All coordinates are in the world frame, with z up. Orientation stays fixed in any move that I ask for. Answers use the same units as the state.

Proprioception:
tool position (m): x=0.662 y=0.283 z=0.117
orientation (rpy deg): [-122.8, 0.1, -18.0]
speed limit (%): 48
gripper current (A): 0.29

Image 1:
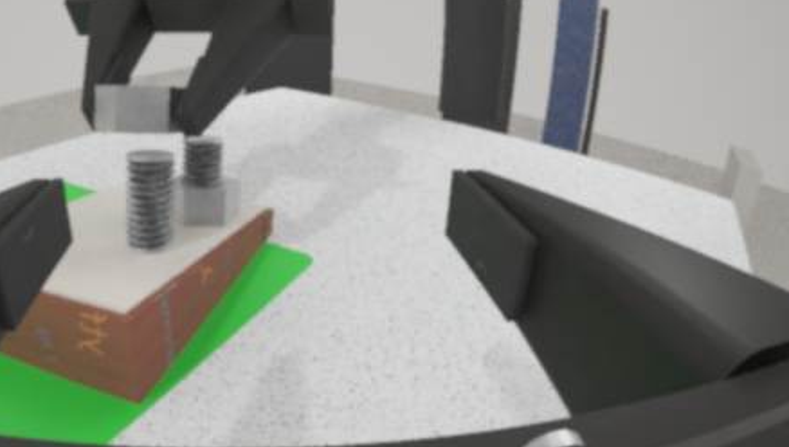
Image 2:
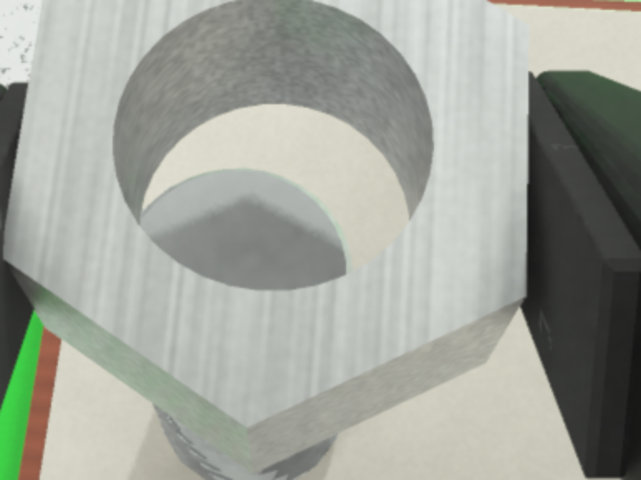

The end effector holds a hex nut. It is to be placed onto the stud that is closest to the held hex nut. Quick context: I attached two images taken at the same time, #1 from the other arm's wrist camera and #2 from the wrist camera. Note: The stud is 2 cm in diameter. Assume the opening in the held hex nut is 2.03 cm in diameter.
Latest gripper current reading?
0.29 A
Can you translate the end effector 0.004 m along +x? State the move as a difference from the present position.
x=0.004 y=0.000 z=0.000
